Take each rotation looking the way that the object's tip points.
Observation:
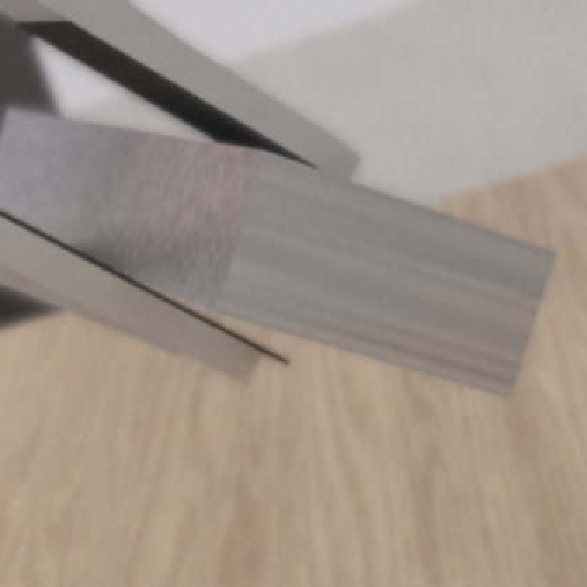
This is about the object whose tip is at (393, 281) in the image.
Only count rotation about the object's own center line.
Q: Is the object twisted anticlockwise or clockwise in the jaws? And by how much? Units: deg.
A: 11 degrees clockwise
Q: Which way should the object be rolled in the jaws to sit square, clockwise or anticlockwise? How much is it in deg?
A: 11 degrees anticlockwise
